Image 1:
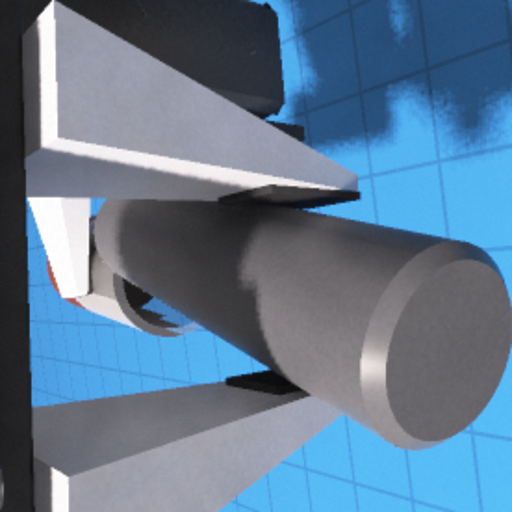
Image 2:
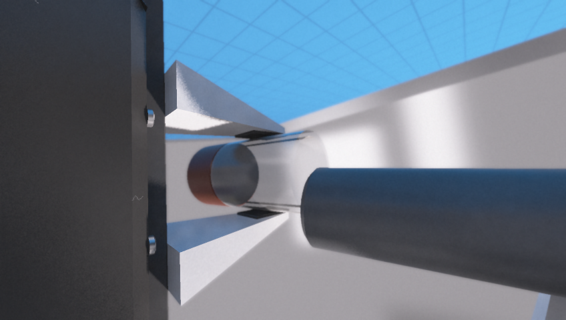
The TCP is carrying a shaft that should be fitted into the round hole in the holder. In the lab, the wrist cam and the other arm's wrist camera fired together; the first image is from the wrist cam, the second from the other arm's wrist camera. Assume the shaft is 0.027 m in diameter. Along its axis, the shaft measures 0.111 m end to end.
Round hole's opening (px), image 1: (175, 276)
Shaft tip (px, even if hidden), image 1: (144, 230)
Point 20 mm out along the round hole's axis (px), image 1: (207, 282)
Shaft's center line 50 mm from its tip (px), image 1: (230, 263)
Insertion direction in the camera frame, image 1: [-0.66, -0.05, 0.75]
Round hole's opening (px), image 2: (313, 171)
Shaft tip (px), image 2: (313, 205)
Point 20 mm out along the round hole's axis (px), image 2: (362, 170)
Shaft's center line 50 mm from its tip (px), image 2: (513, 225)
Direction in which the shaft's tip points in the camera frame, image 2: [-0.88, 0.01, 0.48]
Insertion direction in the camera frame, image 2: [-0.81, 0.06, 0.58]
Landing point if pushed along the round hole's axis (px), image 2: (298, 204)
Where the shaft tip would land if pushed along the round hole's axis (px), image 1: (135, 229)

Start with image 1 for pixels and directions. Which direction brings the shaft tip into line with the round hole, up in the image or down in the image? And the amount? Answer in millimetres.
Down, 11.6 mm

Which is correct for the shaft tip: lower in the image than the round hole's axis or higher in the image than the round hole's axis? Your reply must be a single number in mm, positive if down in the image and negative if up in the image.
-11.6

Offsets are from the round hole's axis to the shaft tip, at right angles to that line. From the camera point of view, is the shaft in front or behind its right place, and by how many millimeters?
In front, 13.3 mm

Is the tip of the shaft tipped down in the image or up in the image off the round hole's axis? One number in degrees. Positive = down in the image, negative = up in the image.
-6.9

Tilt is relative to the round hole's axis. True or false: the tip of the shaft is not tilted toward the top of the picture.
False

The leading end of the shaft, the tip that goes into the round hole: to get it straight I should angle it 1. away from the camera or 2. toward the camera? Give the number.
2

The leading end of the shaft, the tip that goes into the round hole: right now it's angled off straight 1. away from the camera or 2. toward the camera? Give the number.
1

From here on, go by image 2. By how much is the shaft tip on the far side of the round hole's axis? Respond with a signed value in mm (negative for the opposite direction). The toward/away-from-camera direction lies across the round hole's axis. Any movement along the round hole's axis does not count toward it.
-12.0

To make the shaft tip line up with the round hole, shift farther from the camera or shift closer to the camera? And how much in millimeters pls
Farther, 12.0 mm
